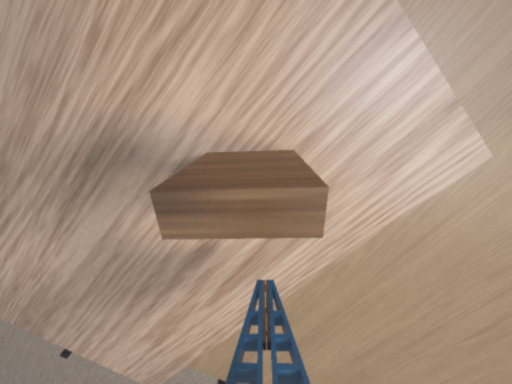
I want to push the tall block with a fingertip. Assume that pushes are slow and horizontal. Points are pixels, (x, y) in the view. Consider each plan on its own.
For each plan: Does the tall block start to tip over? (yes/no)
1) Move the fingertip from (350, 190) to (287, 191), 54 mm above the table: no
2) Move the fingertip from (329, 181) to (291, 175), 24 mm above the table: no
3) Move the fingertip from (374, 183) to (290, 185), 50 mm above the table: no
